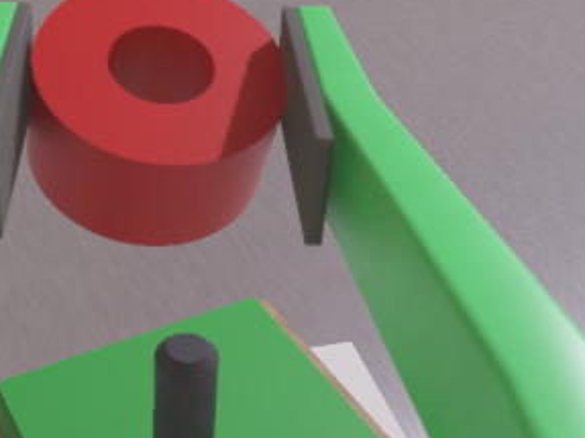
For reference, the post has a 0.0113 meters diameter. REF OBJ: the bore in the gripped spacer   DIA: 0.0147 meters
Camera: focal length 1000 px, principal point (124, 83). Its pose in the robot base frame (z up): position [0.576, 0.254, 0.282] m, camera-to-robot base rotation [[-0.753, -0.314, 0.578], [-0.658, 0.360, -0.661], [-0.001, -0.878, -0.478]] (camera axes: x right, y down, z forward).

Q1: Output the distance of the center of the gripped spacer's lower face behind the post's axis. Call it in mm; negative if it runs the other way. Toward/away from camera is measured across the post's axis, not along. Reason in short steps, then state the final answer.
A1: Leading end at (144, 148), post at (187, 347)
Gap along the axis ≈ 44.1 mm
Pushed straight on, it lands at (142, 369)
Its miss has a component of 24.4 px toward the viewer
Scale that way ≈ 4.21 px/mm
Offset = 24.4 / 4.21 = 5.8 mm
Answer: -5.8
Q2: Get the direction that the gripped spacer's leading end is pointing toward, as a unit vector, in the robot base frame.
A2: [0.29, -0.16, -0.94]
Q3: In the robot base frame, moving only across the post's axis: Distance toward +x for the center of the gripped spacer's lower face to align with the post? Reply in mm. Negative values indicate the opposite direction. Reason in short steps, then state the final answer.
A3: Move to the right ≈ 7.5 mm, along [-0.79, -0.62, 0.00]
Move away from the viewer ≈ 5.8 mm, along [0.62, -0.79, 0.00]
x: 7.5 × -0.79 + 5.8 × 0.62 = -2.3 mm
Answer: -2.3
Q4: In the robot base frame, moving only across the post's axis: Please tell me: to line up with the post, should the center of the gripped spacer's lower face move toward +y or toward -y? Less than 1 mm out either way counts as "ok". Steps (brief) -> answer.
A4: Move to the right ≈ 7.5 mm, along [-0.79, -0.62, 0.00]
Move away from the viewer ≈ 5.8 mm, along [0.62, -0.79, 0.00]
y: 7.5 × -0.62 + 5.8 × -0.79 = -9.2 mm
Answer: -y
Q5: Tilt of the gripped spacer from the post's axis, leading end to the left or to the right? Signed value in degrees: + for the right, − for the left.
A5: -7
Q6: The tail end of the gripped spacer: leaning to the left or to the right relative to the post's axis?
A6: Right
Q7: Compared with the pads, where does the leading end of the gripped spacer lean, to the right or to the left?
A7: Left
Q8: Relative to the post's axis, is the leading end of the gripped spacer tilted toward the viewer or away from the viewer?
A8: Away
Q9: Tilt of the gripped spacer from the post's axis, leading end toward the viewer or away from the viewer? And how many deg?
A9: 18° away
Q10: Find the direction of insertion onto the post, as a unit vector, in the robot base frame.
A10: [0.00, 0.00, -1.00]
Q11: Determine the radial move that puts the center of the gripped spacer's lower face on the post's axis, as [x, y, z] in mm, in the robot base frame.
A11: [-2.4, -9.2, 0.0]
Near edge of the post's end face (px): (187, 362)
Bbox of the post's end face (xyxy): [166, 332, 207, 362]
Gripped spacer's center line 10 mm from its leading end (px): (153, 103)
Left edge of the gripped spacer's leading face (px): (27, 135)
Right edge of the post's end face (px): (208, 347)
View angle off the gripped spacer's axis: 40°
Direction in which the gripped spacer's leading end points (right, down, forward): [-0.11, 0.68, 0.73]
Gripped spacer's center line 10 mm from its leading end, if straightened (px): (145, 88)
